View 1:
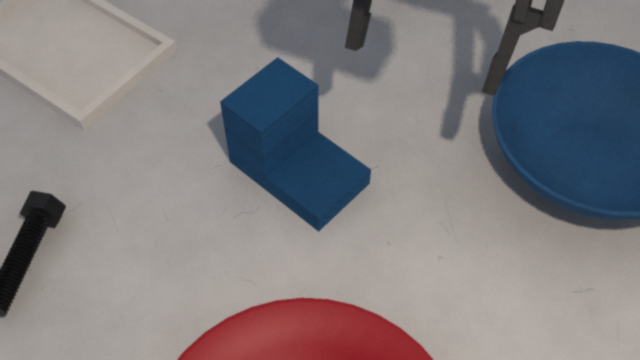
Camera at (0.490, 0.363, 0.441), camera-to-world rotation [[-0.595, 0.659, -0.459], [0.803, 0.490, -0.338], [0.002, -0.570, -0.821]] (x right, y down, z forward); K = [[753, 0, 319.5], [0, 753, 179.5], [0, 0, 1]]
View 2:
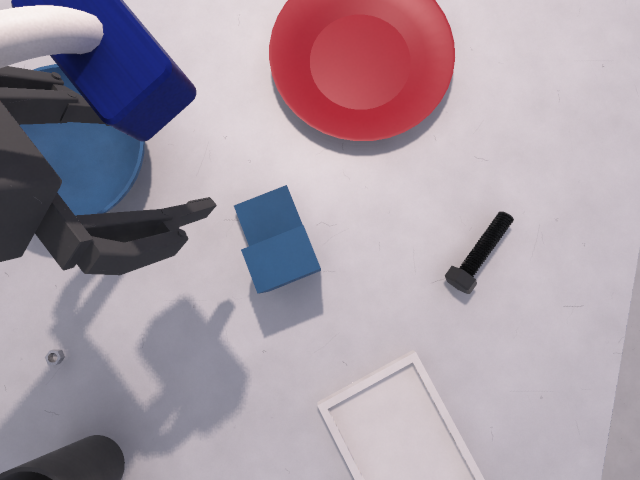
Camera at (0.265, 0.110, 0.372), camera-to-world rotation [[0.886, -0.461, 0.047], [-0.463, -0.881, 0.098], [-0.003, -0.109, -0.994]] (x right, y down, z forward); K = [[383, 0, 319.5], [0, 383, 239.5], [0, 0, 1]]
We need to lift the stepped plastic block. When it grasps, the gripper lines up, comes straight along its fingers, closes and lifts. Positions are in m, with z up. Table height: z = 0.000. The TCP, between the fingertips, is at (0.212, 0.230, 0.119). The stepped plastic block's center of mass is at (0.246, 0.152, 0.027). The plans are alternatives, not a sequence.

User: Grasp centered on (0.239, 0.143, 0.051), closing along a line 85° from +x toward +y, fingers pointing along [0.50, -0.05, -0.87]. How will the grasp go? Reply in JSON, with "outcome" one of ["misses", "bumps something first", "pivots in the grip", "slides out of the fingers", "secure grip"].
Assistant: {"outcome": "secure grip"}

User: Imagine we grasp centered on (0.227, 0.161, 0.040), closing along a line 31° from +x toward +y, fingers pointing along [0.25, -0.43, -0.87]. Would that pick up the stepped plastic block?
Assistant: No

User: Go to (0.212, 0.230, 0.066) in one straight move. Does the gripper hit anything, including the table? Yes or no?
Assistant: No

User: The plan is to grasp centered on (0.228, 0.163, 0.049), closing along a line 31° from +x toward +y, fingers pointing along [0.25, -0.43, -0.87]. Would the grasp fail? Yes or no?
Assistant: Yes

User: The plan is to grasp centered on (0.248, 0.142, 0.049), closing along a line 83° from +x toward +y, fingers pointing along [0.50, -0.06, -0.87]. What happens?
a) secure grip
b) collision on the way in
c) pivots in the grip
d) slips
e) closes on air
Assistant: a

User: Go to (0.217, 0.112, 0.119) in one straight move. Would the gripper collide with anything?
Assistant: No

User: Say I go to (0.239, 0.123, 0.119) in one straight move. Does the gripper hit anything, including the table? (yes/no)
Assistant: no

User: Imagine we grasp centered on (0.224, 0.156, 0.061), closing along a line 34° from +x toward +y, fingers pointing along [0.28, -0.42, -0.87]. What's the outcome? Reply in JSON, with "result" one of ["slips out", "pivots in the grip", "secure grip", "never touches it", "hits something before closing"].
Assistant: {"result": "slips out"}

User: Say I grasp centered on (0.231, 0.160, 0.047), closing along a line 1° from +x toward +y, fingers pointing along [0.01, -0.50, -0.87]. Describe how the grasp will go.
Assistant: A finger hits the stepped plastic block on the way in.

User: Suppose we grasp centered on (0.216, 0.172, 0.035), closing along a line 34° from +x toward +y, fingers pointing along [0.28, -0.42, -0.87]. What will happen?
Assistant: The fingers miss it, and close on air.
